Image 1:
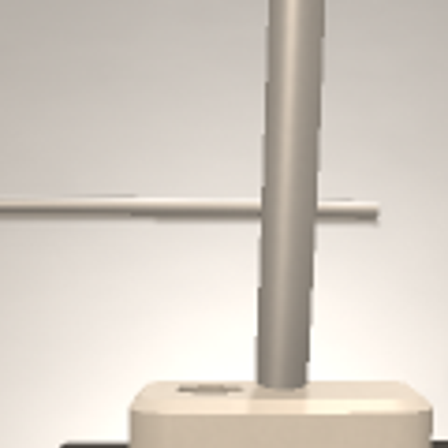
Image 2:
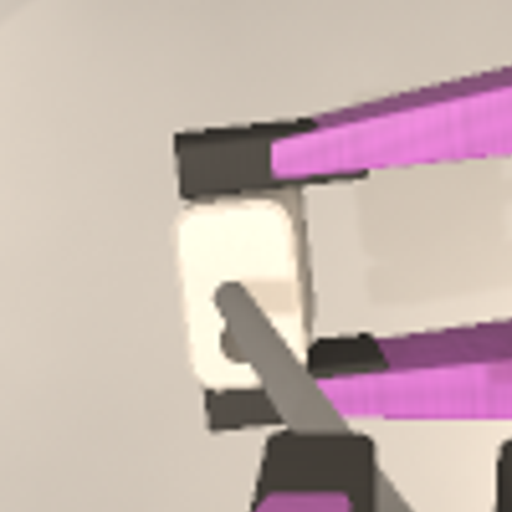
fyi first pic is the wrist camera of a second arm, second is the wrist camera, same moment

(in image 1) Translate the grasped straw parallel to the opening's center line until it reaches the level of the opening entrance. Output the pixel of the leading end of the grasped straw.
[281, 388]
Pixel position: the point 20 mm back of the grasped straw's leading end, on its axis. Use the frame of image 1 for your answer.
[290, 163]
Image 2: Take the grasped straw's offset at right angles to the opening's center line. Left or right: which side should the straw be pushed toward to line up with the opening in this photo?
right
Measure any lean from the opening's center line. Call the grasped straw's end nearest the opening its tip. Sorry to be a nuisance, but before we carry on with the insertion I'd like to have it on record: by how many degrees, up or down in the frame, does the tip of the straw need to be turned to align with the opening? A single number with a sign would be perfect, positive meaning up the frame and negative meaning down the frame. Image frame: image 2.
+3°
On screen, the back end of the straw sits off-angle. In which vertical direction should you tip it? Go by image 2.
Down
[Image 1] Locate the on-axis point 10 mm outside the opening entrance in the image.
[209, 279]
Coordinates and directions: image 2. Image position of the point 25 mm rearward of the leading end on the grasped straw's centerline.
[253, 332]
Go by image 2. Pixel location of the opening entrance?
[241, 342]
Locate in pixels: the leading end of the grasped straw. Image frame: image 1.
[281, 381]
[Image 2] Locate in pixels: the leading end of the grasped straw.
[230, 298]
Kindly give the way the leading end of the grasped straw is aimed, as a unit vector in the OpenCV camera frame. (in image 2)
[-0.19, -0.11, 0.98]
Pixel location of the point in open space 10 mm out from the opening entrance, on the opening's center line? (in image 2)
[234, 360]
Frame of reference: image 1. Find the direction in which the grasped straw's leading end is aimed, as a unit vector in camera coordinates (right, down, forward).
[-0.03, 0.97, 0.25]
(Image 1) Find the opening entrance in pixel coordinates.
[209, 389]
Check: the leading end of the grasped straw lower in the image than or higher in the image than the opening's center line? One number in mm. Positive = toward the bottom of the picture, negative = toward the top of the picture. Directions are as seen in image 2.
-6.4
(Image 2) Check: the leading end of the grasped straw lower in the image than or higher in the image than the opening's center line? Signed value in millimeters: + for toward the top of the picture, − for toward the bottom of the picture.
6.4
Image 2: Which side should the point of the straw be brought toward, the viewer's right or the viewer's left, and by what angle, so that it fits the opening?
The viewer's right, 12°
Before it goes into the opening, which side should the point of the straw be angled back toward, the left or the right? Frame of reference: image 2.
It should be angled back toward the right.
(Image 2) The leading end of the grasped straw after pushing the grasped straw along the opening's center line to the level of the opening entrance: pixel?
[231, 297]
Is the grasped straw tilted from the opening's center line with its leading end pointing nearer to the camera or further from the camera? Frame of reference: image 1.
further
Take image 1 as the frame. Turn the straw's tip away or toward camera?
toward
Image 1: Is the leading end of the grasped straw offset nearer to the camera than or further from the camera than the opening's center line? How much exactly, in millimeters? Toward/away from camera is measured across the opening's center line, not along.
0.8 mm further
